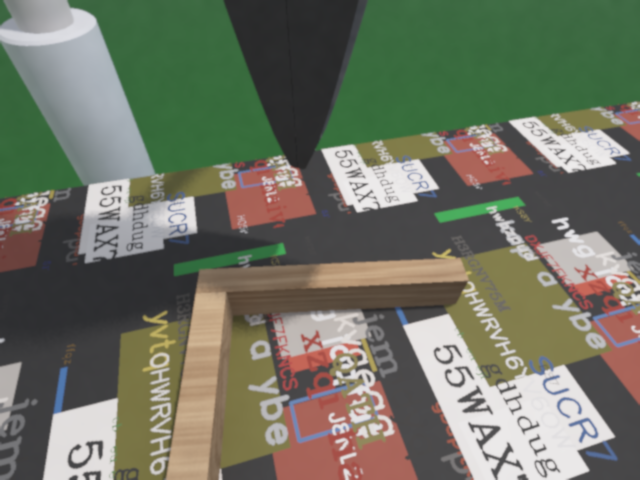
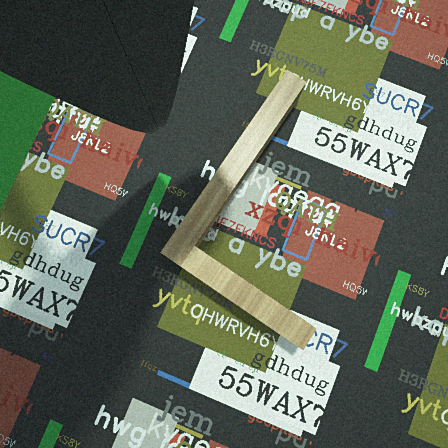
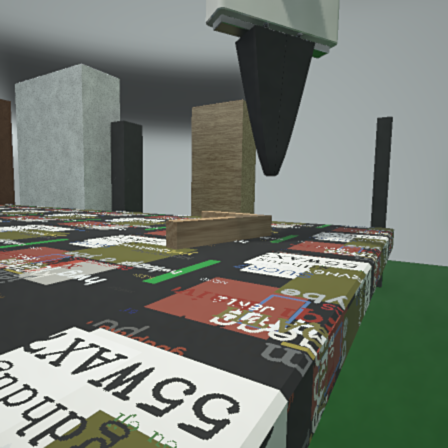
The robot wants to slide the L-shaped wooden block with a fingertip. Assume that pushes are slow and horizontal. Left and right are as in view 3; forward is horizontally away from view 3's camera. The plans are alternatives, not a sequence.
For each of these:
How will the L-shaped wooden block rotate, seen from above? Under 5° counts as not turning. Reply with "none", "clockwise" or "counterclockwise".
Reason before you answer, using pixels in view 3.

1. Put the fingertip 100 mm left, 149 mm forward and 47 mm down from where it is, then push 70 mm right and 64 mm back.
Center of mass: [227, 226]
Path: [181, 215] to [234, 219]
Looking along the push, its line passes 34 mm left of the center of mass.
Pushing on the left turns it clockwise.
Answer: clockwise

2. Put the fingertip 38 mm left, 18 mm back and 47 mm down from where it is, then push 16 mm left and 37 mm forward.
Center of mass: [227, 226]
Path: [228, 230] to [211, 225]
Looking along the push, its line passes 26 mm left of the center of mass.
Pushing on the left turns it clockwise.
Answer: clockwise

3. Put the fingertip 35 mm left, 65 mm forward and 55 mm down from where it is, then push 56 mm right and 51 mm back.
Center of mass: [227, 226]
Path: [230, 228] to [289, 235]
Looking along the push, its line passes 16 mm left of the center of mass.
Pushing on the left turns it clockwise.
Answer: clockwise
